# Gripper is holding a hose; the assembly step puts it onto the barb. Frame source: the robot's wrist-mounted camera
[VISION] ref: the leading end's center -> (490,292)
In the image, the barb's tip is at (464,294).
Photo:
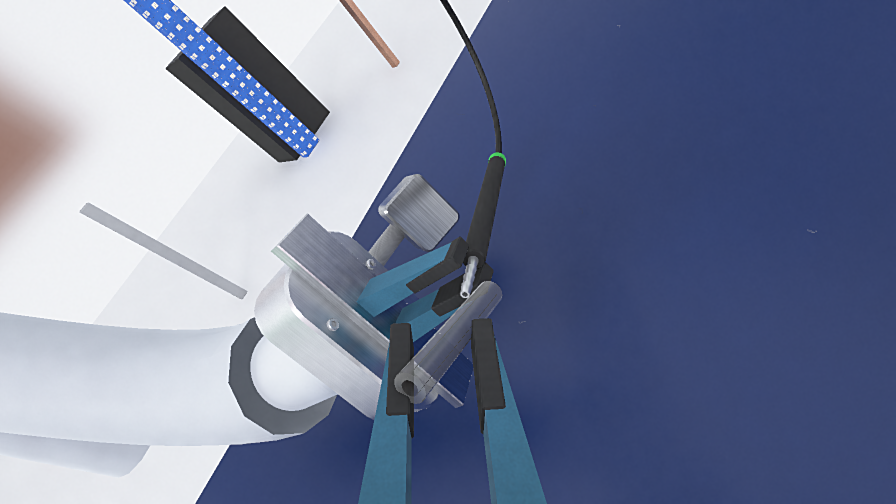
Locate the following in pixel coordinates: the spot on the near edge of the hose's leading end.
(493,281)
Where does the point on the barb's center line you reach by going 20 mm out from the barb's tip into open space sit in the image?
(454,336)
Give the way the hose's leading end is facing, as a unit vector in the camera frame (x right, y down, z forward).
[0.45, -0.35, 0.82]
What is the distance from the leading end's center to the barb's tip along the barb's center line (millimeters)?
1 mm
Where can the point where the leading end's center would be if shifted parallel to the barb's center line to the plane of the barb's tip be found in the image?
(490,289)
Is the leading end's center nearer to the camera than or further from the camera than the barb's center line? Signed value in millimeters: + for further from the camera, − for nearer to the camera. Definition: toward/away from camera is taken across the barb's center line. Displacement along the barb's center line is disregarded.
-4
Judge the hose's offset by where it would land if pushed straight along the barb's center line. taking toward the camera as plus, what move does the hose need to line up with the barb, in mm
-4 mm
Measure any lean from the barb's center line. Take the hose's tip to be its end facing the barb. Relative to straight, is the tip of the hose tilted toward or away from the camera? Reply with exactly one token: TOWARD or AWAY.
AWAY
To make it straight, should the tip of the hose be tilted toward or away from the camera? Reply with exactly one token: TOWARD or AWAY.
TOWARD
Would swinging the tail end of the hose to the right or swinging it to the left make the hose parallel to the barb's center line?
Right
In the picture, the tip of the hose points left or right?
right
